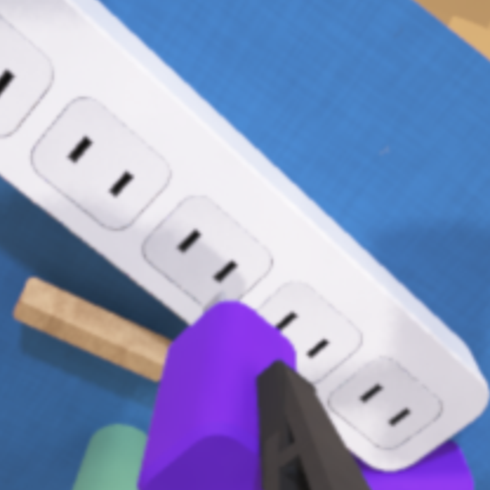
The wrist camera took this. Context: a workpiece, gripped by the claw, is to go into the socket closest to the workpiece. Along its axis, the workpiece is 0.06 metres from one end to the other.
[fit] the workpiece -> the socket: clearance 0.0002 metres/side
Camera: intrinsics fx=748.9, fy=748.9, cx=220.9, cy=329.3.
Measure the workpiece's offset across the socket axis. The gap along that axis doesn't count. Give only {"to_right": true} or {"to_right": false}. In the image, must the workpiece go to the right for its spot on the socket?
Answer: {"to_right": false}
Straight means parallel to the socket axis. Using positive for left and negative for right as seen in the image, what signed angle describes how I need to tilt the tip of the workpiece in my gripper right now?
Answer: 3°
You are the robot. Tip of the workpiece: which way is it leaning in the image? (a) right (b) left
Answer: a
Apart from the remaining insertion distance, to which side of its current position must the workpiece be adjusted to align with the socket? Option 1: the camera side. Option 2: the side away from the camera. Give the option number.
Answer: 1
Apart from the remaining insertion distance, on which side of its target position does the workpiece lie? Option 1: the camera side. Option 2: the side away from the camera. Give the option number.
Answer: 2
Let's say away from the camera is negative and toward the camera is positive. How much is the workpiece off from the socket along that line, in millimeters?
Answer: -4.3 mm
